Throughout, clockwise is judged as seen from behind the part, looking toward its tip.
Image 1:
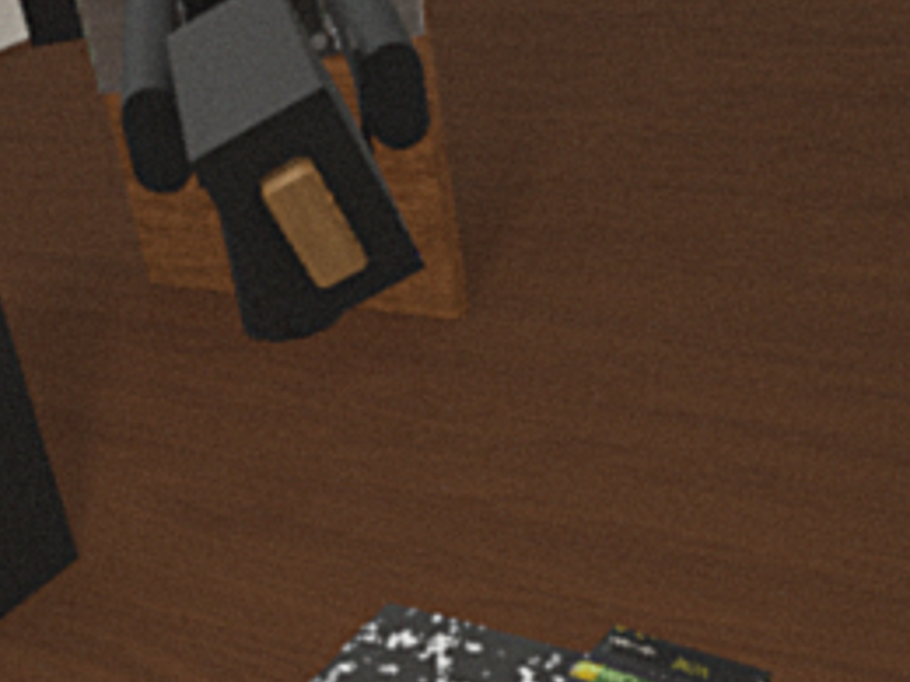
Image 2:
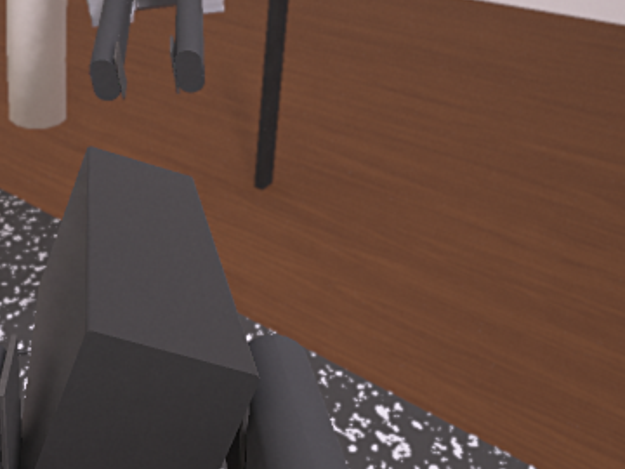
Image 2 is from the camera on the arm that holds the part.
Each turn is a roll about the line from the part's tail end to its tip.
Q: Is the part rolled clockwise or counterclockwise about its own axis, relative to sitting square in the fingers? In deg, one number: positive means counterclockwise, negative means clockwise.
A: -19
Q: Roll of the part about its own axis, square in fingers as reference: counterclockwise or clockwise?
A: clockwise
